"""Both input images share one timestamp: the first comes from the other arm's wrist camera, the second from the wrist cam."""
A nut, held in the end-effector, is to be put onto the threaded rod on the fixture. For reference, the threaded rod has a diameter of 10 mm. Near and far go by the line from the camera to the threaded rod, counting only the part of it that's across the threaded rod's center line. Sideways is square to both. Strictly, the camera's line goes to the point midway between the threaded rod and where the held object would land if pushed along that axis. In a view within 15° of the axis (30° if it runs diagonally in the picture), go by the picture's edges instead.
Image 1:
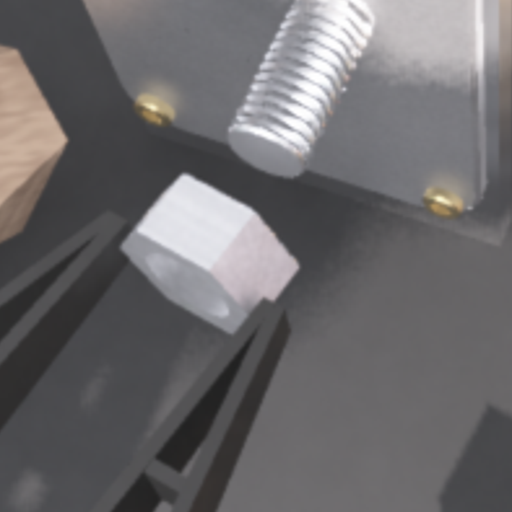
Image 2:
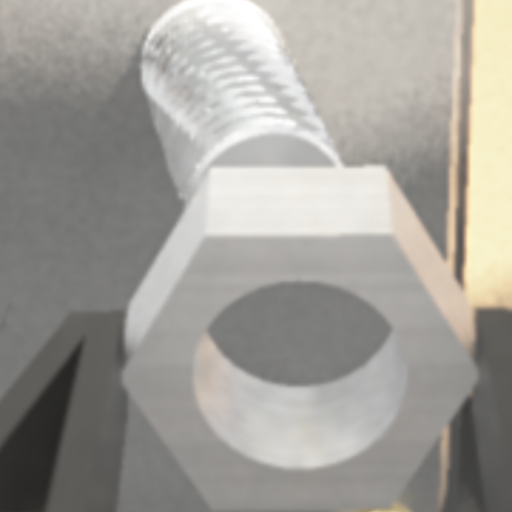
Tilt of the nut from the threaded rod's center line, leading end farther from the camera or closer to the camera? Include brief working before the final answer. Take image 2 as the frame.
Leading end at (299, 299)
10 mm back along its center line: (300, 391)
If it were straight, that would be at (337, 396)
The difference has a component of 16.5 px closer to the camera
At about 16.56 px/mm, that's 16.5 / 16.56 = 1.0 mm
Its back end leans asin(1.0 / 10) = 6° that way, so its leading end points farther from the camera
Answer: Farther
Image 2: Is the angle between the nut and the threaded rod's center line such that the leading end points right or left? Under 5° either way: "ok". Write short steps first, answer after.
Leading end at (299, 299)
10 mm back along its center line: (300, 391)
If it were straight, that would be at (337, 396)
The difference has a component of 32.4 px left
At about 19.87 px/mm, that's 32.4 / 19.87 = 1.6 mm
Its back end leans asin(1.6 / 10) = 9° that way, so its leading end points right
Answer: Right
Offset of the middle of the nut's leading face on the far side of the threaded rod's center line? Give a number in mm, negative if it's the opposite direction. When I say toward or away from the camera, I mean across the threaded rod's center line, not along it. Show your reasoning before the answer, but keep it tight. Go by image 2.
Image 2: leading end at (299, 299), threaded rod at (268, 203)
Image 1: leading end at (232, 228), threaded rod at (264, 154)
Let g be the gap along the axis, d the offset away from image 2's camera, and s the offset to the right in image 2
s ≈ -0.4 mm
In image 2 it looks 5.5 mm out along the axis: 0.48 g + 0.88 d = 5.5
In image 1 it looks 9.1 mm out along the axis: 0.91 g + 0.32 d - 0.26 s = 9.1
Solving: g = 9.5 mm, d = 1.1 mm
Answer: 1.1
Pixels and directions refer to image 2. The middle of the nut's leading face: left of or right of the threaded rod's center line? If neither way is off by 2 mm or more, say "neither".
neither
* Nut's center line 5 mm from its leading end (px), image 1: (205, 261)
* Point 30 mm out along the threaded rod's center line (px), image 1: (151, 383)
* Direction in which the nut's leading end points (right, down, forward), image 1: [0.50, -0.77, 0.38]
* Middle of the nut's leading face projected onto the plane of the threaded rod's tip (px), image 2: (268, 220)
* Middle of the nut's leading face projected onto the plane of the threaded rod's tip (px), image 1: (266, 158)
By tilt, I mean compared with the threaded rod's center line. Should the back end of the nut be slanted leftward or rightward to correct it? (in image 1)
It should be slanted rightward.
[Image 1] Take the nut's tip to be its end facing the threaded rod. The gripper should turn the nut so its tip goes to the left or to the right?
So the tip goes to the left.
